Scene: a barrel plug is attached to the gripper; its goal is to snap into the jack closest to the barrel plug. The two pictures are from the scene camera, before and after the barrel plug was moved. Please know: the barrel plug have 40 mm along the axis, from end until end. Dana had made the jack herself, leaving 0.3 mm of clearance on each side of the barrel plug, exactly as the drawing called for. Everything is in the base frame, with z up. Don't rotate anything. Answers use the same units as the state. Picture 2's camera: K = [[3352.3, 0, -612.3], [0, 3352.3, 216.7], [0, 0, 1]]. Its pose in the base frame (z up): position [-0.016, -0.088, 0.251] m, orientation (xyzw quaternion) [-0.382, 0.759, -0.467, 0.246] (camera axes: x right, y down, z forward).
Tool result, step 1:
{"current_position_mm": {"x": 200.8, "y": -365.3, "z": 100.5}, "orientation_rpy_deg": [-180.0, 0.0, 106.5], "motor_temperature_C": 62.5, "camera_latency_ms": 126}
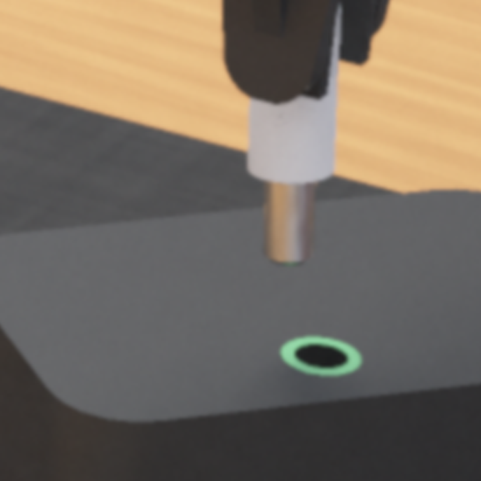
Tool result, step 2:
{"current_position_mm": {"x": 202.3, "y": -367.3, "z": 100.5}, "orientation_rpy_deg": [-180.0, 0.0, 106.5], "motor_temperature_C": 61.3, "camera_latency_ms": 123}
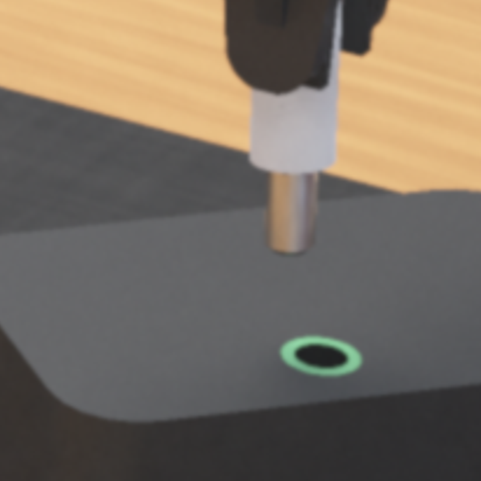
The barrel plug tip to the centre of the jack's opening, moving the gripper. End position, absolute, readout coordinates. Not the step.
{"x": 196.2, "y": -367.2, "z": 89.4}
